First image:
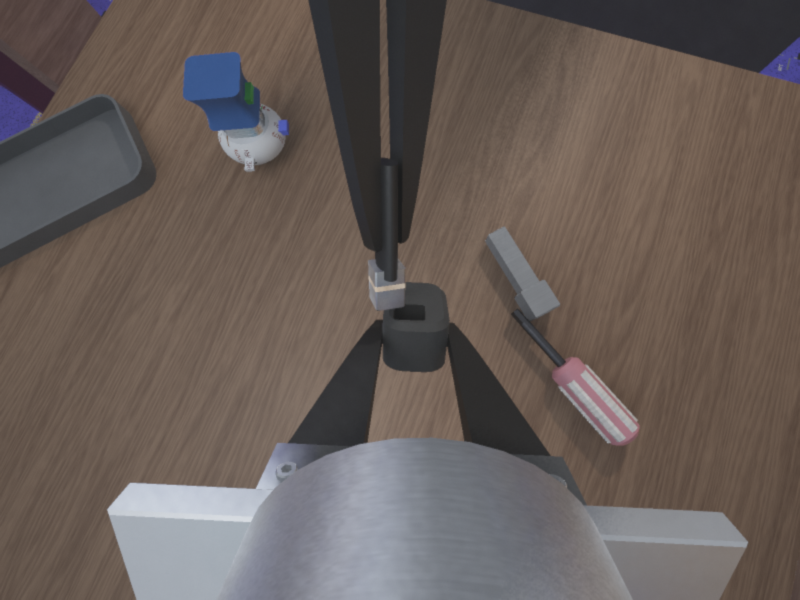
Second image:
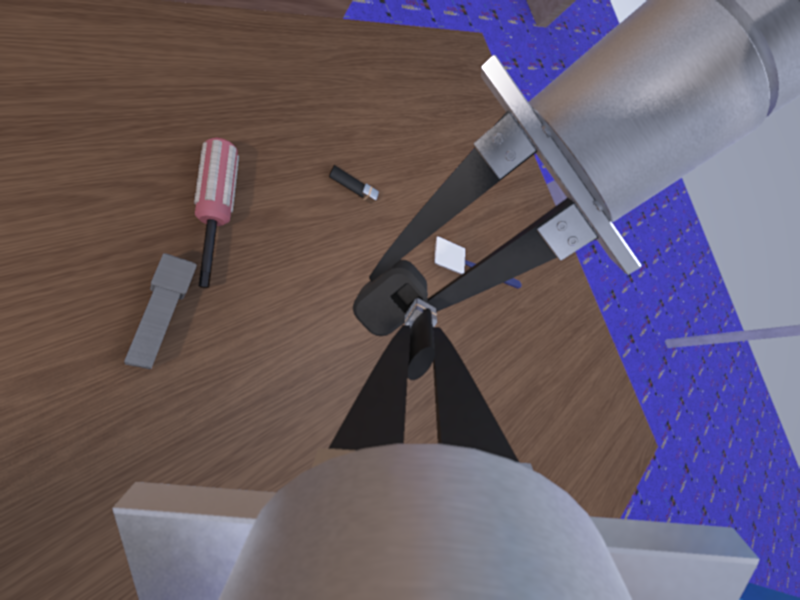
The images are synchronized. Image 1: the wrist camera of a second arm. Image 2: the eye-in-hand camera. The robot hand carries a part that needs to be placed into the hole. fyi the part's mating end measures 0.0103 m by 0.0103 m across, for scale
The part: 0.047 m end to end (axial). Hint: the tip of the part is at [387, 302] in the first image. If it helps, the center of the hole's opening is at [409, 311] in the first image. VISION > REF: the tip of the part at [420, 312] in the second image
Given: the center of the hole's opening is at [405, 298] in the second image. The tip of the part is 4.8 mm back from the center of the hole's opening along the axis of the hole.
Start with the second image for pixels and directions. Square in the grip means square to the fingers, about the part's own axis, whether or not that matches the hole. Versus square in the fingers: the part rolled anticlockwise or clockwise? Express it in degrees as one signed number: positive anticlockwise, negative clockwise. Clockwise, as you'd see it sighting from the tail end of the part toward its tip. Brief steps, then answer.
Across its tip, its midline runs from [411, 306] to [429, 317]
Square in the fingers, that would run from [409, 311] to [431, 312]
So it's rolled about 27° clockwise
Final answer: -27
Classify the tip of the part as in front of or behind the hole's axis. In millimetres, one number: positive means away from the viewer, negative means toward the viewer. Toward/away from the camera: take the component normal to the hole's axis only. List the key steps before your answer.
The second image: tip at [420, 312], hole at [405, 298]
The first image: tip at [387, 302], hole at [409, 311]
Let g be the gap along the axis, d the offset away from the second image's camera, and s the offset to the right in the second image
s ≈ 7.3 mm
In the second image it looks 4.9 mm out along the axis: 0.32 g + 0.94 d - 0.06 s = 4.9
In the first image it looks 2.9 mm out along the axis: 0.85 g + 0.37 d - 0.37 s = 2.9
Solving: g = 4.8 mm, d = 4.0 mm
Final answer: +4.0
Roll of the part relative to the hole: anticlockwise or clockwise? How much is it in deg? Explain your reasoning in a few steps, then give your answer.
Across its tip, its midline runs from [411, 306] to [429, 317]
Matched to the hole, that would run from [413, 304] to [427, 319]
So it's rolled about 19° anticlockwise
Final answer: anticlockwise, 19 degrees
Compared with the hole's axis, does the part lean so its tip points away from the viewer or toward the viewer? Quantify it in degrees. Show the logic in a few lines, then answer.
If it were straight, the part would be seen about 21° from end-on
It's seen about 22° from end-on
Its tail end leans 22 - 21 = 1° away from the viewer, so its tip points toward the viewer
Final answer: toward, 1 degree
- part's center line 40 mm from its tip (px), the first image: [385, 185]
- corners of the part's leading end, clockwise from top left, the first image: [370, 297], [396, 293], [404, 306], [376, 311]
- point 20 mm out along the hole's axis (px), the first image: [412, 260]
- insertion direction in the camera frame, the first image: [-0.03, 0.87, 0.50]
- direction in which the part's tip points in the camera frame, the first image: [0.00, 0.87, 0.49]
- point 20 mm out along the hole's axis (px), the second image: [403, 314]
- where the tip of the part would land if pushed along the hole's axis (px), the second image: [420, 308]
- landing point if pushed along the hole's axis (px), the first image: [386, 313]
